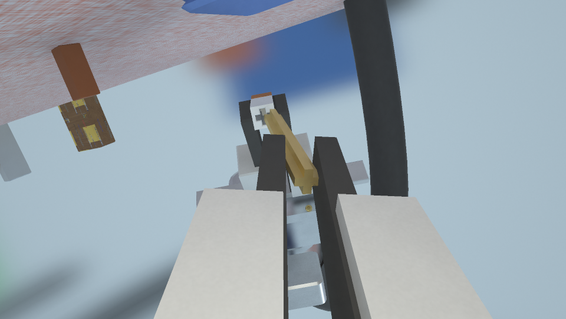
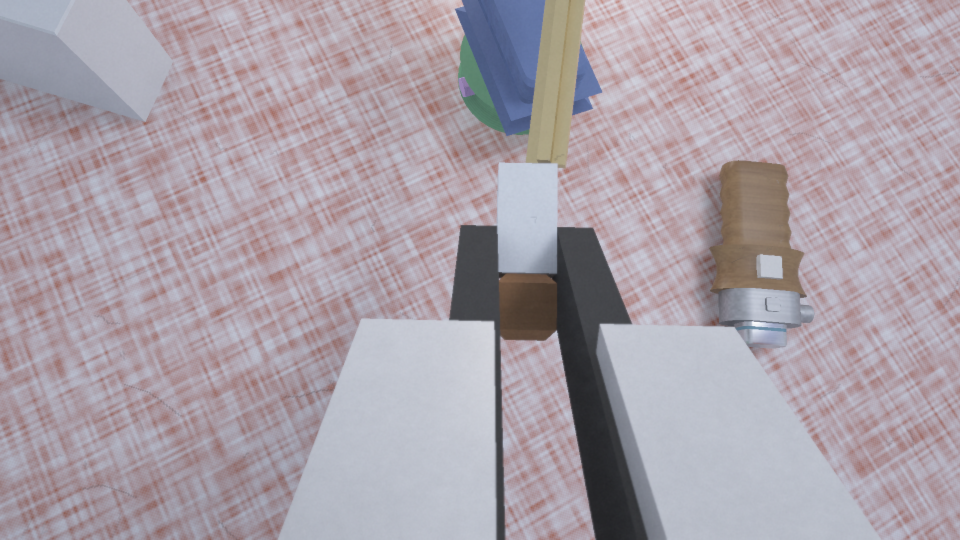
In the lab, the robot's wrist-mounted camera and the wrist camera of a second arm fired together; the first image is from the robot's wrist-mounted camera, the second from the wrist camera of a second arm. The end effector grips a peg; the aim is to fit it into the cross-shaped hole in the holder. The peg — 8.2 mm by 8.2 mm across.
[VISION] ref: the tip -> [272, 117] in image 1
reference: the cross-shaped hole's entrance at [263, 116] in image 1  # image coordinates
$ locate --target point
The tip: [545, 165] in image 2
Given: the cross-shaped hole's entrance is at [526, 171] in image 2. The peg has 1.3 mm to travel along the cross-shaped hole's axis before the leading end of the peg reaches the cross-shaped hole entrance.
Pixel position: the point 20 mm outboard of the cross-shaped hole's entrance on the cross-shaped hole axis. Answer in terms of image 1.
[264, 127]
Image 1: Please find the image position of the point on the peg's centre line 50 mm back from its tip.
[292, 153]
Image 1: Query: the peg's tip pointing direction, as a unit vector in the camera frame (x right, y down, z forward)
[-0.17, -0.37, 0.91]
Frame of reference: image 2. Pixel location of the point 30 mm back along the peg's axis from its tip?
[562, 28]
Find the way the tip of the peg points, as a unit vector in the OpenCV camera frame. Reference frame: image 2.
[-0.13, 0.99, -0.08]
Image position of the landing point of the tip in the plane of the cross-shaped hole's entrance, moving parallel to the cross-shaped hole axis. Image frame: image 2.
[545, 171]
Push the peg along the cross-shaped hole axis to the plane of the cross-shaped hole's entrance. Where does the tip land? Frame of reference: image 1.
[272, 116]
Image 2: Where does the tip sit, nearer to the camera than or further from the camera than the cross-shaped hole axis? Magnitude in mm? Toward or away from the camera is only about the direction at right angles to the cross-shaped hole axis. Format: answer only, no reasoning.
0 mm
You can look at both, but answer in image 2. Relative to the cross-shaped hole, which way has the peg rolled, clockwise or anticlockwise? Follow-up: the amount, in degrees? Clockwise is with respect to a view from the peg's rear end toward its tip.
Clockwise, 13°
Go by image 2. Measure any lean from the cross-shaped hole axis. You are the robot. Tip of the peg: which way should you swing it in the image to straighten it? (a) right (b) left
a
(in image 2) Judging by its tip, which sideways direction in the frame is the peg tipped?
Left
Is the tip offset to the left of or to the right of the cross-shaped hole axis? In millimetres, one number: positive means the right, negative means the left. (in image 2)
4
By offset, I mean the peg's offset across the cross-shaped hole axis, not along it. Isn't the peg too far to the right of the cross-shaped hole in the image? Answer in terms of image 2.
Yes
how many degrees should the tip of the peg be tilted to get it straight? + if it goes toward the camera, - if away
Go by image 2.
+2°
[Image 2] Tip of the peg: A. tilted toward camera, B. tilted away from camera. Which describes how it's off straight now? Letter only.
B
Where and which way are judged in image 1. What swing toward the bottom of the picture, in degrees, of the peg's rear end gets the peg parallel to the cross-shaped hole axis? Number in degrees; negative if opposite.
-2
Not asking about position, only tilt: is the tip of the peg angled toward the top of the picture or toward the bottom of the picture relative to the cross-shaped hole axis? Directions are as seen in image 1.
Up
